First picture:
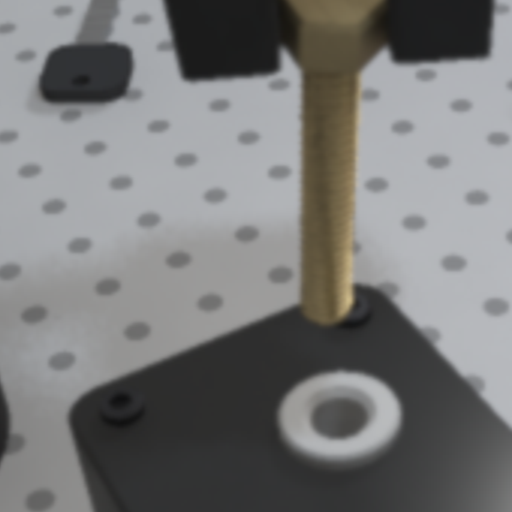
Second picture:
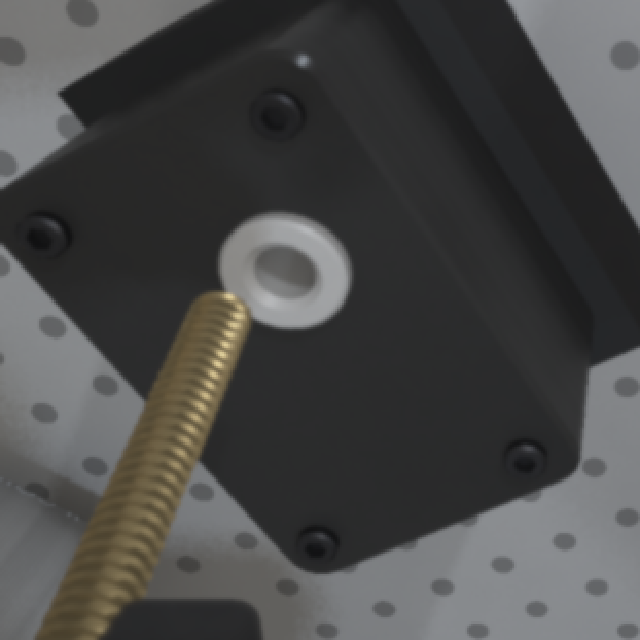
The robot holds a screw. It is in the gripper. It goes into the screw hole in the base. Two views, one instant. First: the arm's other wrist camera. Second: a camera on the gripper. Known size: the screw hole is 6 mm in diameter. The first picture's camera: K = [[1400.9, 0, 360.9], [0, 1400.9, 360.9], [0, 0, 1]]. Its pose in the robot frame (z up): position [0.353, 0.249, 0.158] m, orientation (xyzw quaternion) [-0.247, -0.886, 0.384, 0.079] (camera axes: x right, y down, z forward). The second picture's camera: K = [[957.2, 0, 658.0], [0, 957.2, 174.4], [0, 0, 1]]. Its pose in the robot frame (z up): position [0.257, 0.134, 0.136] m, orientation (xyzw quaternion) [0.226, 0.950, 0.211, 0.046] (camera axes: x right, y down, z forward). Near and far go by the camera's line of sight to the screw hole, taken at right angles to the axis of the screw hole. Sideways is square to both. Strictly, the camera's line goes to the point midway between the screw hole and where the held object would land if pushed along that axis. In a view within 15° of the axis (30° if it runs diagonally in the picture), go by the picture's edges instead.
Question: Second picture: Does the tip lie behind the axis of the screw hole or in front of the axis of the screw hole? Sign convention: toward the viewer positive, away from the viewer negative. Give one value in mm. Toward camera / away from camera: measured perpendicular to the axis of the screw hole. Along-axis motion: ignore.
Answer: 2

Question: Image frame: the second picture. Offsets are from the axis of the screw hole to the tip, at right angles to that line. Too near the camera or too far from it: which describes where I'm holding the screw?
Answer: Too near the camera.

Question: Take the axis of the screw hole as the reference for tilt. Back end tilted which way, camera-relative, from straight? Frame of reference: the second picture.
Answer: Away from the camera.

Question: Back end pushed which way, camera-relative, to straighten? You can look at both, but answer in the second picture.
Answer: Toward the camera.

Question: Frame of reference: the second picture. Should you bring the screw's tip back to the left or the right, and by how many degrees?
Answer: The right, 9°
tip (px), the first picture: [325, 306]
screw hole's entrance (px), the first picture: [338, 412]
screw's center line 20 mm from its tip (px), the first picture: [329, 157]
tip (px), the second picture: [223, 312]
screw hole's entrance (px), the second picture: [282, 277]
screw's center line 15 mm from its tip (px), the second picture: [162, 453]
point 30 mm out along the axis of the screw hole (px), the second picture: [128, 506]
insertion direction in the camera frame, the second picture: [-0.01, -0.42, 0.91]
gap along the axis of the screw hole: 11 mm
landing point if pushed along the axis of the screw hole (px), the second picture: [271, 246]
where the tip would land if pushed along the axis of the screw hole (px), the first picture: [332, 389]

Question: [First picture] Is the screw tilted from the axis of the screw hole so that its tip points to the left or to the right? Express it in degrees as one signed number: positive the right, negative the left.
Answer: -4
